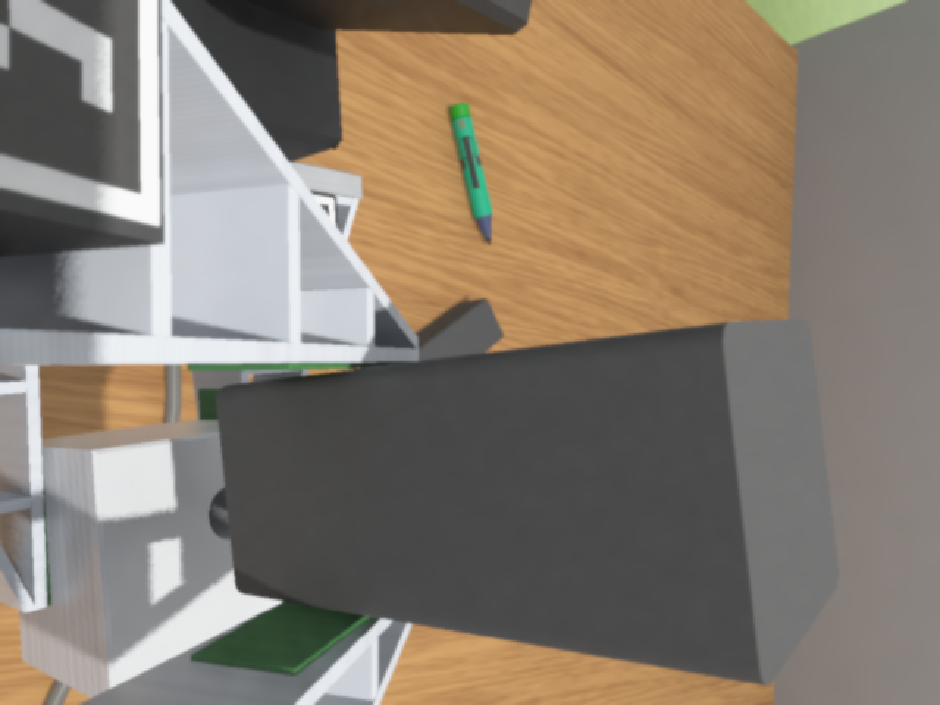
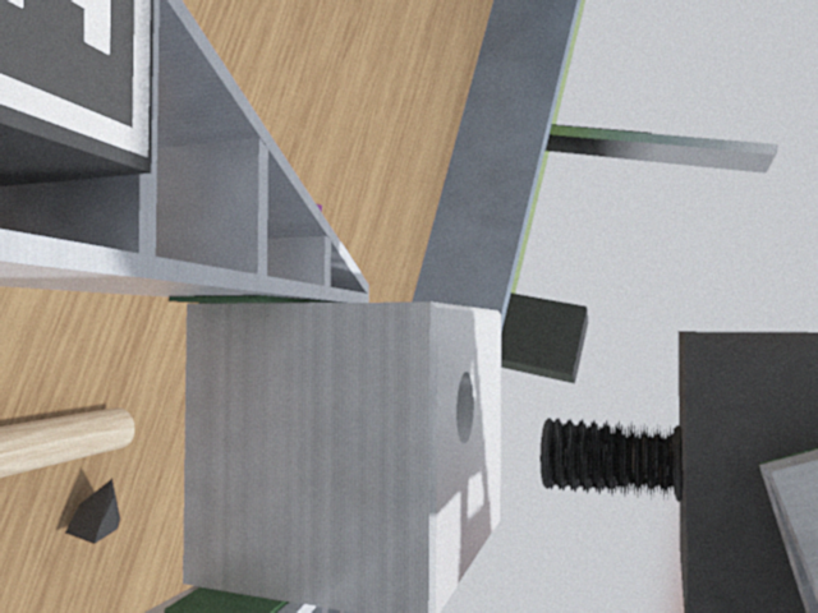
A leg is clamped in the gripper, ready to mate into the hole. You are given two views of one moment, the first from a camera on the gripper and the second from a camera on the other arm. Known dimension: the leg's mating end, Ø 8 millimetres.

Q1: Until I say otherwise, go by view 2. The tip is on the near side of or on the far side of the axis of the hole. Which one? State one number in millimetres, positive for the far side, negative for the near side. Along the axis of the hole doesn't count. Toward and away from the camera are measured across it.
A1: -7

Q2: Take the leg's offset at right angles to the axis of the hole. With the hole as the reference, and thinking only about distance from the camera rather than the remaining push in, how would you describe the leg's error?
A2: Closer to the camera than the target

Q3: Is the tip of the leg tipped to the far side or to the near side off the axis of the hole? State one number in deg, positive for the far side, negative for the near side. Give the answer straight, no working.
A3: 3

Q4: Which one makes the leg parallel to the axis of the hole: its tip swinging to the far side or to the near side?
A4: near side
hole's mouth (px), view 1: (233, 511)
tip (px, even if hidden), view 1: (251, 473)
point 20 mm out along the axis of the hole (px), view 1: (312, 523)
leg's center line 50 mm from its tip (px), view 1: (523, 473)
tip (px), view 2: (545, 452)
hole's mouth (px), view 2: (465, 407)
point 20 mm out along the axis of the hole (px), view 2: (632, 415)
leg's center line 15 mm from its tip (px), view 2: (695, 464)
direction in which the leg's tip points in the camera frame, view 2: [-0.93, 0.01, 0.38]
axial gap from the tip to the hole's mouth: 11 mm
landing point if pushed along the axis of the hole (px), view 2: (449, 446)
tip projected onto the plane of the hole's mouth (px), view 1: (211, 469)

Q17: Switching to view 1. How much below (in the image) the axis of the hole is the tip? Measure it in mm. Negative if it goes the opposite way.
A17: -6
